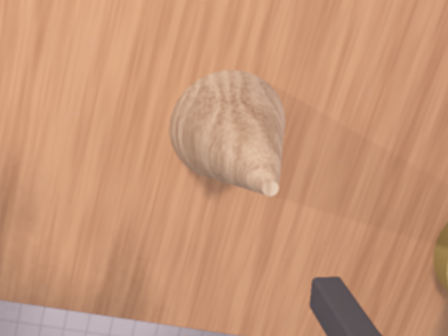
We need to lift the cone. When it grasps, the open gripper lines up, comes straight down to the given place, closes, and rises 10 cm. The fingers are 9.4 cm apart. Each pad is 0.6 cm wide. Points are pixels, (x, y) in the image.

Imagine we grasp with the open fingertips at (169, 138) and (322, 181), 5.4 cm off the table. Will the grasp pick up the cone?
Yes
